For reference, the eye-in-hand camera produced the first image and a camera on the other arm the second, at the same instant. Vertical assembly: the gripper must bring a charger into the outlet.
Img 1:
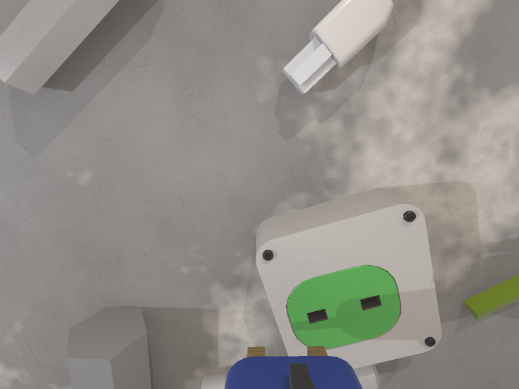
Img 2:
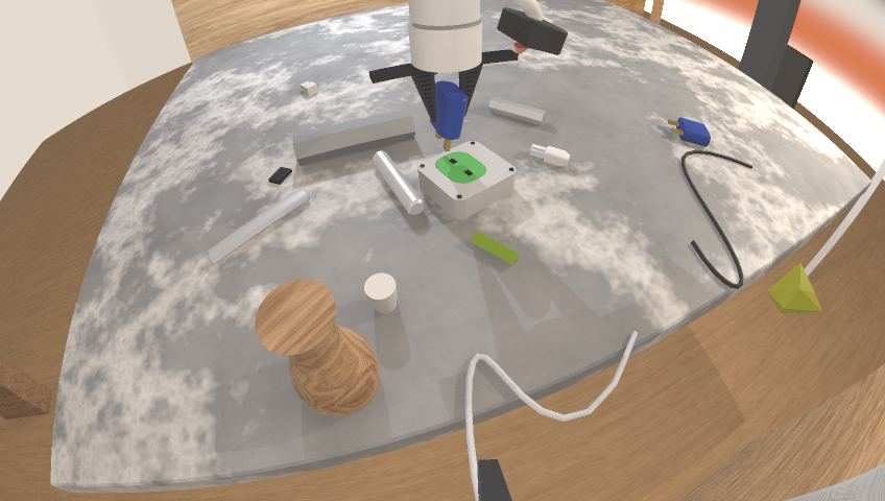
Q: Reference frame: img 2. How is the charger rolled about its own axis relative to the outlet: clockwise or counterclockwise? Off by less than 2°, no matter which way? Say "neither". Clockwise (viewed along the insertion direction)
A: clockwise
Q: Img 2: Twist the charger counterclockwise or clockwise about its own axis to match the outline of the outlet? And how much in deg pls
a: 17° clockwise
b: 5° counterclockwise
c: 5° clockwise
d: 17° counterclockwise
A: d
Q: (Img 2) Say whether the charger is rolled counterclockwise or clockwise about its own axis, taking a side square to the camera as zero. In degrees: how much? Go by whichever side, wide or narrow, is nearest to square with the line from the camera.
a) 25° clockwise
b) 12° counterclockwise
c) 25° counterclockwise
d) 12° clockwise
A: c
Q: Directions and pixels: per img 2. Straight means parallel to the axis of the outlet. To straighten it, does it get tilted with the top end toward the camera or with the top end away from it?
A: Top toward
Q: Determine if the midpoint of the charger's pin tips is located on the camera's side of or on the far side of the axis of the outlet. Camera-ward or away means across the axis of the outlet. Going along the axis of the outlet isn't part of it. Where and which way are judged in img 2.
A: far side
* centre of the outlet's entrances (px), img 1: (343, 309)
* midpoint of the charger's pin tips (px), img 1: (285, 350)
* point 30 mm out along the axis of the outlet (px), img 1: (372, 377)
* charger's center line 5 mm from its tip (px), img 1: (287, 360)
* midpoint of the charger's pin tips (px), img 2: (441, 143)
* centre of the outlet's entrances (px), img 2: (460, 166)
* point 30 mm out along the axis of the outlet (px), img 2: (460, 138)
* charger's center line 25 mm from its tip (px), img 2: (446, 119)
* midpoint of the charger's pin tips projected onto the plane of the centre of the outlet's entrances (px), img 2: (442, 154)
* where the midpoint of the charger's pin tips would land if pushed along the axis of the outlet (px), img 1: (283, 326)
